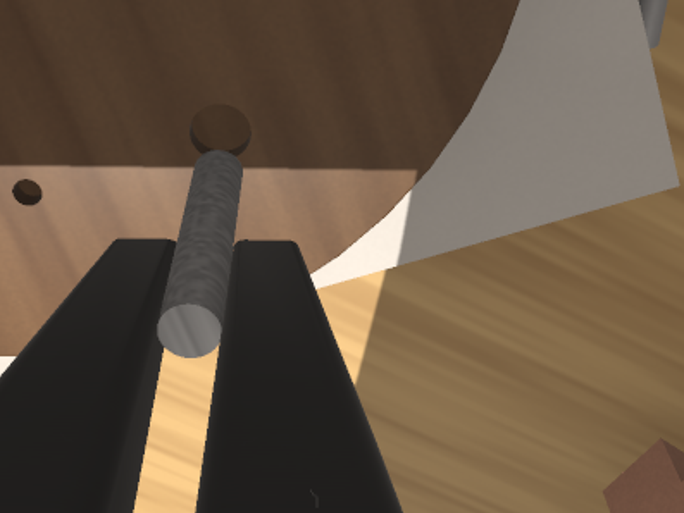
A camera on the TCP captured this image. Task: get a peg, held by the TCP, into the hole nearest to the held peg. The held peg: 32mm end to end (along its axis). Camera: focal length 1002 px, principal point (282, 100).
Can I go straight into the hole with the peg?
Yes. It's lined up and straight, so guide it straight in.
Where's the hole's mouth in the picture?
(220, 132)
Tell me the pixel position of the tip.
(218, 172)
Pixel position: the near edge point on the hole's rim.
(225, 104)
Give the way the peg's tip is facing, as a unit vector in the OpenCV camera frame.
[0.02, -0.39, 0.92]
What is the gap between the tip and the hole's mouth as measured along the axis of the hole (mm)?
11.1 mm
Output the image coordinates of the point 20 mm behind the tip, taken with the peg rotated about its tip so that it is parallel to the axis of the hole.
(202, 261)
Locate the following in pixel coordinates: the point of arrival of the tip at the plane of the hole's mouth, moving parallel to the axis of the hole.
(225, 133)
